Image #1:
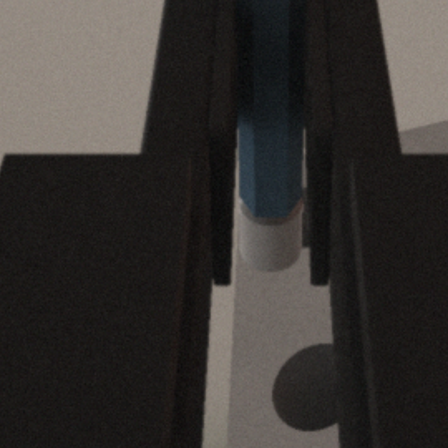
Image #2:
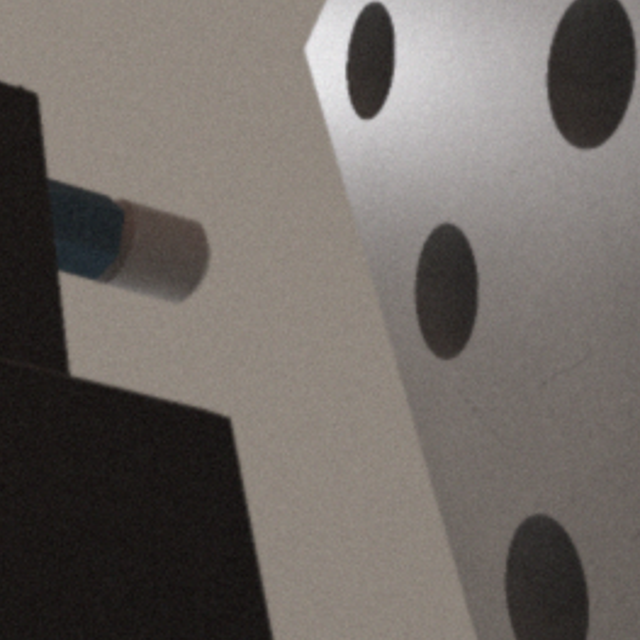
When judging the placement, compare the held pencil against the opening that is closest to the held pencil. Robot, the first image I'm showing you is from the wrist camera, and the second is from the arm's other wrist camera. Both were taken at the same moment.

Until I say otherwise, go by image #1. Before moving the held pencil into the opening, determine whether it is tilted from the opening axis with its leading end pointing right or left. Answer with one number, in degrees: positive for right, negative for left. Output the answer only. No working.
-17
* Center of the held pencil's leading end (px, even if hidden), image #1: (270, 252)
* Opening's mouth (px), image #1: (316, 385)
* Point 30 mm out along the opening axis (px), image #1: (254, 246)
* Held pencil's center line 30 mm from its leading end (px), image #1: (270, 79)
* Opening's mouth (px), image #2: (445, 291)
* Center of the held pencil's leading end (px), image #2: (191, 264)
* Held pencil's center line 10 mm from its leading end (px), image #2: (105, 239)
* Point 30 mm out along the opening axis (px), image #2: (164, 277)
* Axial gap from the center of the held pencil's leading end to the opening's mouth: 27.5 mm
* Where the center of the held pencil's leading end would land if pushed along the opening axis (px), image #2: (449, 276)
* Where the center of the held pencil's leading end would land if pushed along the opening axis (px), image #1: (326, 379)
